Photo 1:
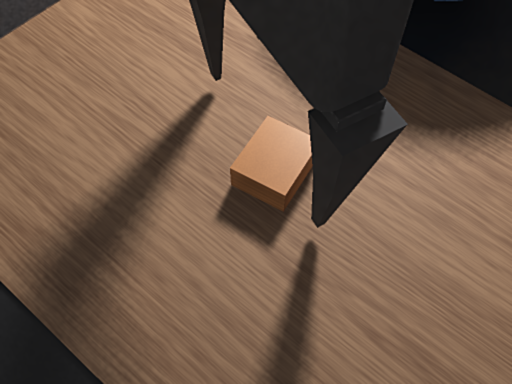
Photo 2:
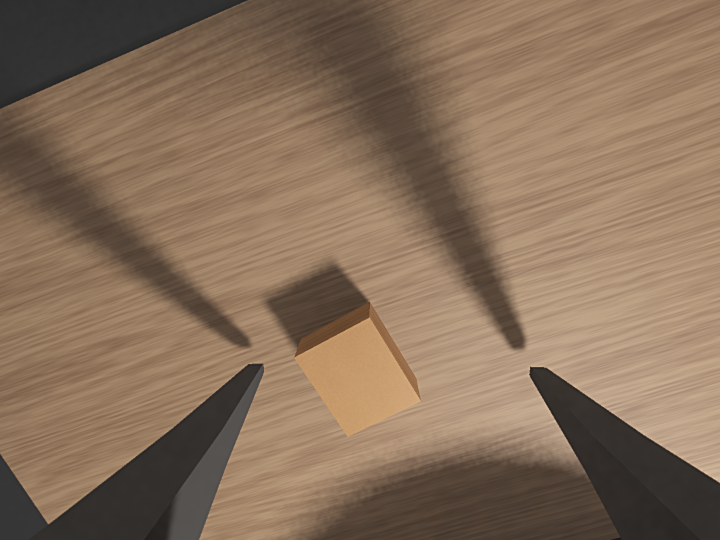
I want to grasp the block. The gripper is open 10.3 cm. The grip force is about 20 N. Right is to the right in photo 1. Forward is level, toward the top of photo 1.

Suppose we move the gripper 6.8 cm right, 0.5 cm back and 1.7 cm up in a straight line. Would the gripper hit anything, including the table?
No
